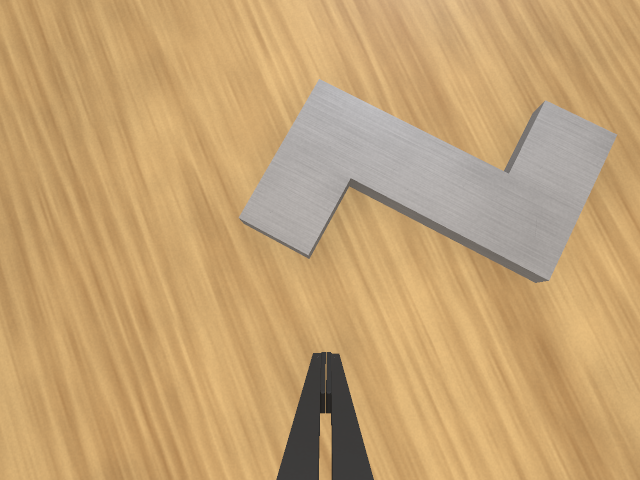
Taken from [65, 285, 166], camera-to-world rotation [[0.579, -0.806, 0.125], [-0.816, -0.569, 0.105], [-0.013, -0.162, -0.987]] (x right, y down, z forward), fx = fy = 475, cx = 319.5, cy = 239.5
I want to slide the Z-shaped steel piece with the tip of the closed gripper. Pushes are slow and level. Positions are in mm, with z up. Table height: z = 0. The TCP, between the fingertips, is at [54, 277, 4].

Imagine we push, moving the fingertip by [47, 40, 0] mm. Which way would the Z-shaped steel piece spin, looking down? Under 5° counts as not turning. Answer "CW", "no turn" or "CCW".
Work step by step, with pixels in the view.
The push goes from [326, 361] to [310, 181].
In the view, it goes mostly up.
The center of mass is at [426, 180].
The push's line passes left of the center of mass.
Pushing up, left of the center of mass, turns it clockwise.
Answer: CW
